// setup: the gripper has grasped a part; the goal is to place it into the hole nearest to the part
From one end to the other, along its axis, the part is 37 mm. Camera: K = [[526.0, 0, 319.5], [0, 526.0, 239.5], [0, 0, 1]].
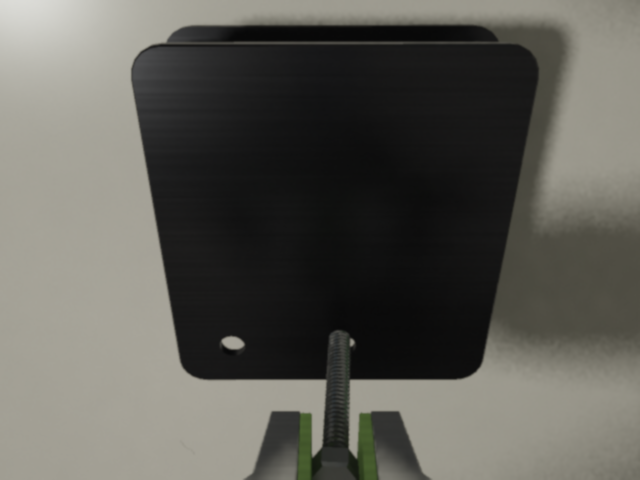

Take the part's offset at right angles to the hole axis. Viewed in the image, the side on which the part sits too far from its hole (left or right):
Left
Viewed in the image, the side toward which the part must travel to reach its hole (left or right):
Right
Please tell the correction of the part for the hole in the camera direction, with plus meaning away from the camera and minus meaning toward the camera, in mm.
+4.2 mm
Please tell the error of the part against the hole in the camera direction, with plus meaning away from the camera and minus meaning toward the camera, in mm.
-4.2 mm
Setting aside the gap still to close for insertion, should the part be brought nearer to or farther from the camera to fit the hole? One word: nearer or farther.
farther
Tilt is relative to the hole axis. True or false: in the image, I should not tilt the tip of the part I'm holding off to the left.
False
